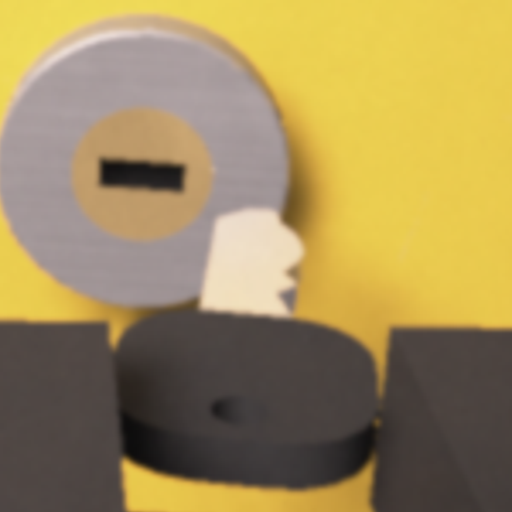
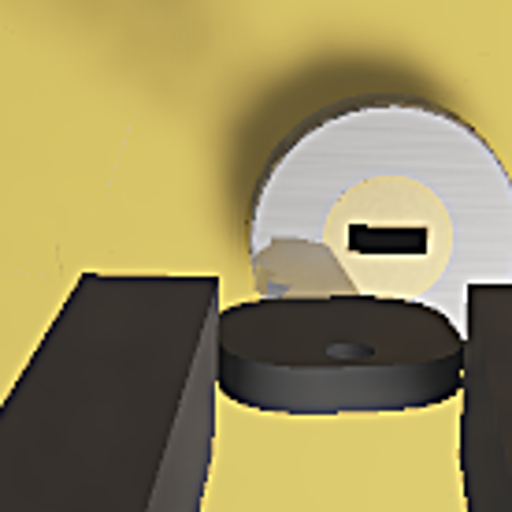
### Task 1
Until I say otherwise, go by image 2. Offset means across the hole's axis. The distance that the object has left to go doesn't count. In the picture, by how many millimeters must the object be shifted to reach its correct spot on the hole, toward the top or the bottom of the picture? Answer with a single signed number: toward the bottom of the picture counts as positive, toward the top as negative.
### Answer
+1.6 mm

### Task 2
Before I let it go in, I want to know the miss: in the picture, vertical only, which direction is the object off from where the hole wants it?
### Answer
Up

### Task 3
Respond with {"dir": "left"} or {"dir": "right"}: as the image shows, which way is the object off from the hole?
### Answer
{"dir": "left"}

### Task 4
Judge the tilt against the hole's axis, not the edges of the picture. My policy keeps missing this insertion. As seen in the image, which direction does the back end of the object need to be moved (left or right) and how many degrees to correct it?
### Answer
Left, 5 degrees

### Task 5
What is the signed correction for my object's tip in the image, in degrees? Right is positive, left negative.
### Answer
5°
